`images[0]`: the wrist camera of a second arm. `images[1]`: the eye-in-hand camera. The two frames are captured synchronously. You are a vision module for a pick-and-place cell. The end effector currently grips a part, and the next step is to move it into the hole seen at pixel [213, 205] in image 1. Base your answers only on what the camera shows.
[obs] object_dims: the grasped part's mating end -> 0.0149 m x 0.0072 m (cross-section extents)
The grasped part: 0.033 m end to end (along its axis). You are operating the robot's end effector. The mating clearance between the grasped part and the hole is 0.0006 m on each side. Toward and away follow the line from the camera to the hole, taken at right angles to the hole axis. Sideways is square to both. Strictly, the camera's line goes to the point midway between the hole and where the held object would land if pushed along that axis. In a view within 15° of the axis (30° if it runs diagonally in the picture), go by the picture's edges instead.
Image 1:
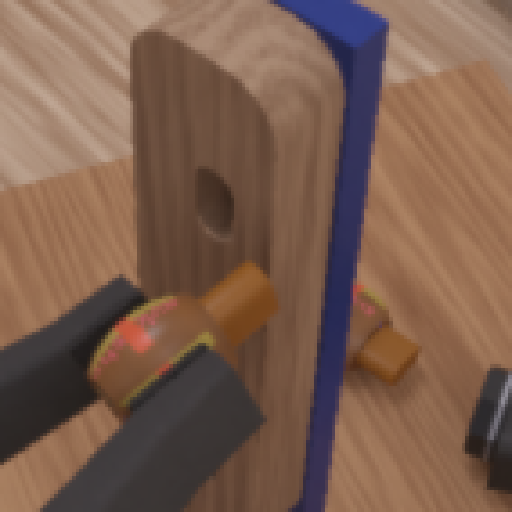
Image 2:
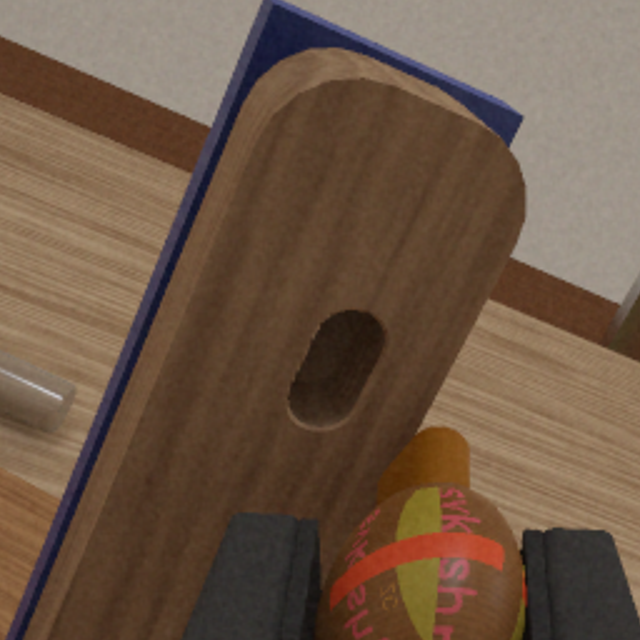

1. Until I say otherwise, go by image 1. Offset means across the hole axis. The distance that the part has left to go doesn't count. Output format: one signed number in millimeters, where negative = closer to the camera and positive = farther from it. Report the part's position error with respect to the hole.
-1
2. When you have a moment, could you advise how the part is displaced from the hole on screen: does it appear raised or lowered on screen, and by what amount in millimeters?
Lowered, 16 mm
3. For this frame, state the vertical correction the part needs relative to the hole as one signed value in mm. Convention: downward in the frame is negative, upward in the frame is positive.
+16 mm
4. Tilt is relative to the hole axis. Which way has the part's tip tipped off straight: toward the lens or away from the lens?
Toward the lens, by 18.3°.
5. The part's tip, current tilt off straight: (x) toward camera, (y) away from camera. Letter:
x
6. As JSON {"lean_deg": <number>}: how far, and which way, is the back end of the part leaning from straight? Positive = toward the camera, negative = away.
{"lean_deg": -18.3}
